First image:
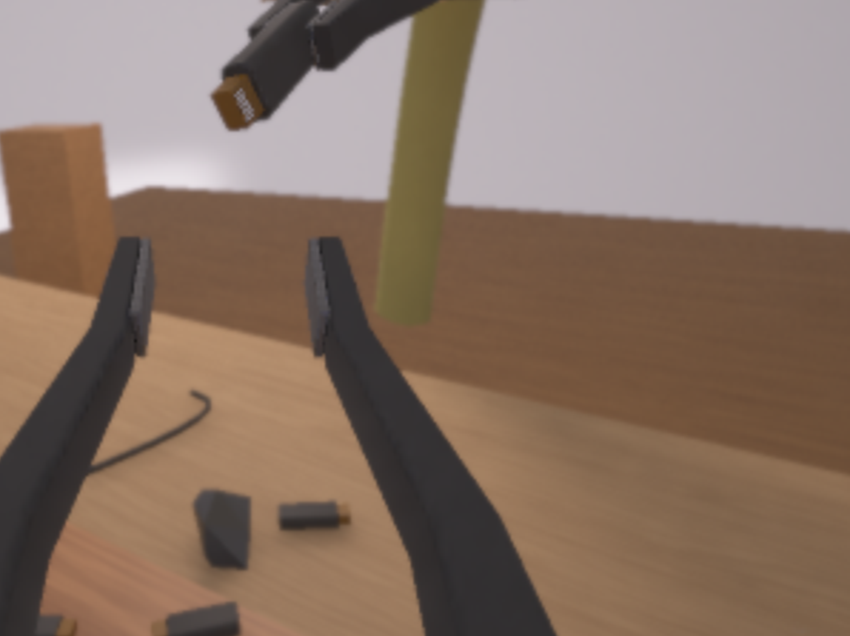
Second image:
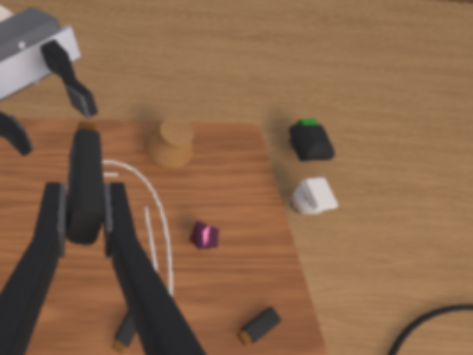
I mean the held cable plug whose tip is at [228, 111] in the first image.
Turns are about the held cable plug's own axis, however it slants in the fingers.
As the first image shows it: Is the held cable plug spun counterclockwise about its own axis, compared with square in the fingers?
Yes

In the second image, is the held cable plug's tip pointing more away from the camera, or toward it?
Away

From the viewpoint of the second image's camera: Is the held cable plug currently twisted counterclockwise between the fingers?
No

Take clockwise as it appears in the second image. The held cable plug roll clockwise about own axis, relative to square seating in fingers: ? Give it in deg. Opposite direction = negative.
12
